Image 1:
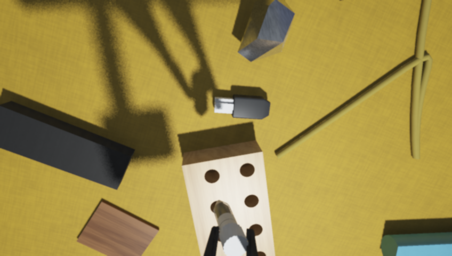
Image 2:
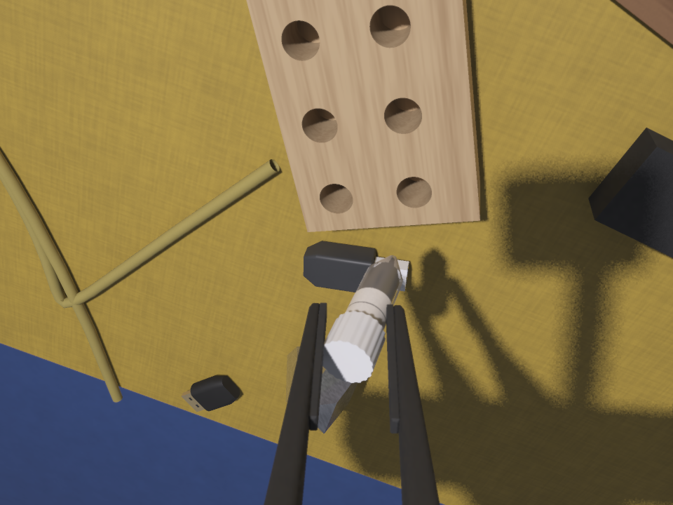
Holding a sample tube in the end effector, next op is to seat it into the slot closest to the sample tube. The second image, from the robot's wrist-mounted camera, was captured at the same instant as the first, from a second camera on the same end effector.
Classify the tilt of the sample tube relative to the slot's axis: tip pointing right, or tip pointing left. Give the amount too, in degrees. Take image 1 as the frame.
8 degrees left
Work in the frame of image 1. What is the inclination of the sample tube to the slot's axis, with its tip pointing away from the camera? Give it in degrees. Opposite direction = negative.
-1
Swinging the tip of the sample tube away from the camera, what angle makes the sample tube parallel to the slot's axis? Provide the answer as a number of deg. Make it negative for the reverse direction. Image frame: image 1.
1
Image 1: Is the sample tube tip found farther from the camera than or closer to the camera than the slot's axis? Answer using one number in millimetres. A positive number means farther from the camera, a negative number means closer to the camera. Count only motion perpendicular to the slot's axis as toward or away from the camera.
-0.5
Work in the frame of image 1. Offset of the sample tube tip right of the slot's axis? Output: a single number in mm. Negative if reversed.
2.9
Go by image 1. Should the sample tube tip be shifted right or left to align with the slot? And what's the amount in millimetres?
2.9 mm left
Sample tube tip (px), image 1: (218, 201)
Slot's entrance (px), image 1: (212, 176)
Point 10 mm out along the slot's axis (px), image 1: (212, 182)
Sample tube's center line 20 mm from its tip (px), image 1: (225, 218)
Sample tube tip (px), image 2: (392, 258)
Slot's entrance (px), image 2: (414, 192)
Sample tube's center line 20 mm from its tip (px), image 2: (374, 298)
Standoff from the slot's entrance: 40.3 mm
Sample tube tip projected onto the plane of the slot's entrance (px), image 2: (405, 194)
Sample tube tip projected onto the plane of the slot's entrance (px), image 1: (215, 175)
